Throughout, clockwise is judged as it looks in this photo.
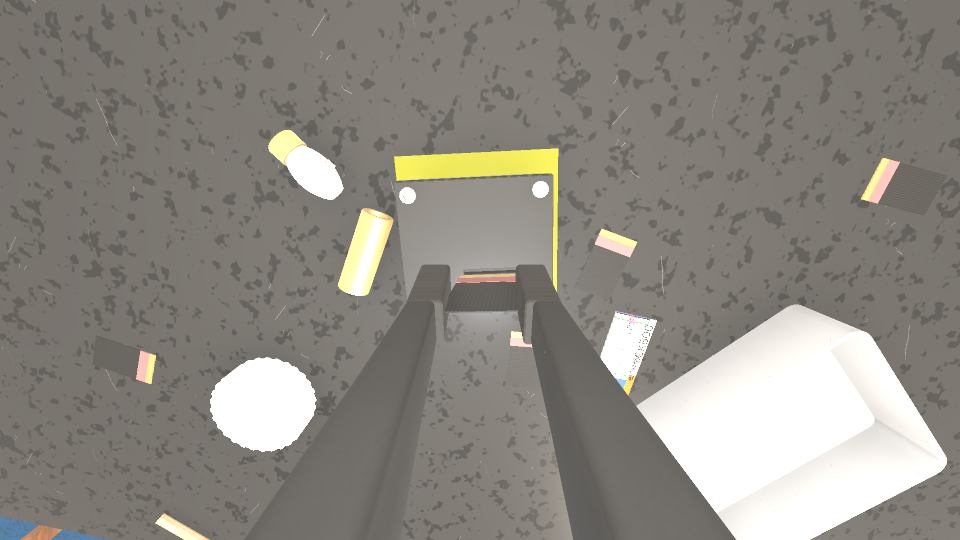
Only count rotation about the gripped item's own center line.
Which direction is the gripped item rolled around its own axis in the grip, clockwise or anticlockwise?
Anticlockwise
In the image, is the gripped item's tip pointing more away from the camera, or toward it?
Away
